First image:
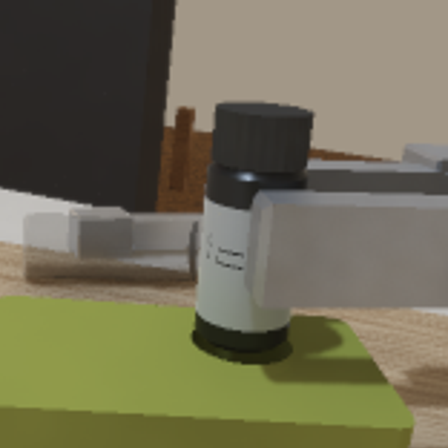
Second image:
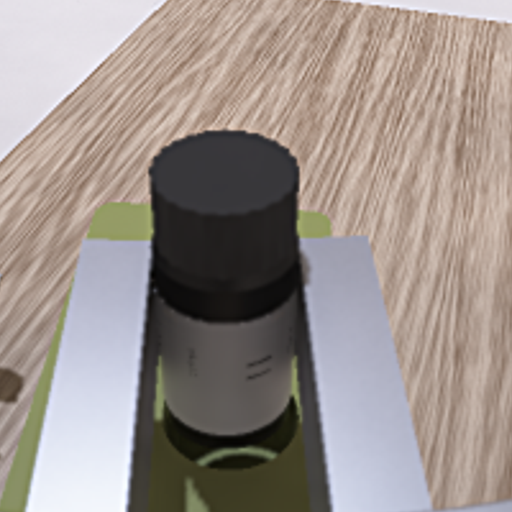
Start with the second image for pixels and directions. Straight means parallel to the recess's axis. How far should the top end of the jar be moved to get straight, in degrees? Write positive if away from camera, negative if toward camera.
-2°

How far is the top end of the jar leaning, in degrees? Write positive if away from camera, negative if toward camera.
+2°

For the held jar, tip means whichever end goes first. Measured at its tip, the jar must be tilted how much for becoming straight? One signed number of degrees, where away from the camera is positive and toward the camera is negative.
+2°
